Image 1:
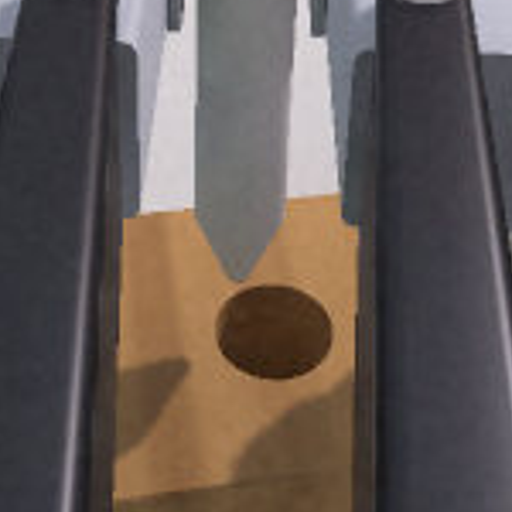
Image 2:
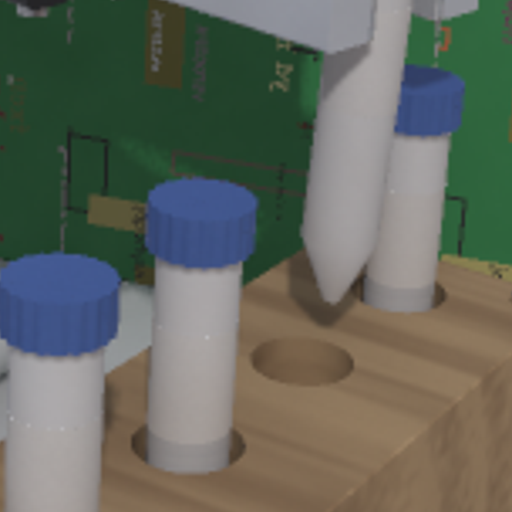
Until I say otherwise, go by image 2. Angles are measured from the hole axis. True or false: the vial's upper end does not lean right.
false

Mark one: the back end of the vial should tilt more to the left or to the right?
left

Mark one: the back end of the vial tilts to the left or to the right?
right

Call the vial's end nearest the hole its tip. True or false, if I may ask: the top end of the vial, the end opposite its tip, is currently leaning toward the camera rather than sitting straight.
True

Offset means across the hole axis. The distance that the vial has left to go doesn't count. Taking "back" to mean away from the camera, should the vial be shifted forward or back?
forward

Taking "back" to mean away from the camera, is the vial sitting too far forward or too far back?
too far back

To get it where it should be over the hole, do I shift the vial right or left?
left

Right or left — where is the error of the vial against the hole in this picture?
Right

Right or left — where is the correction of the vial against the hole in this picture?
Left
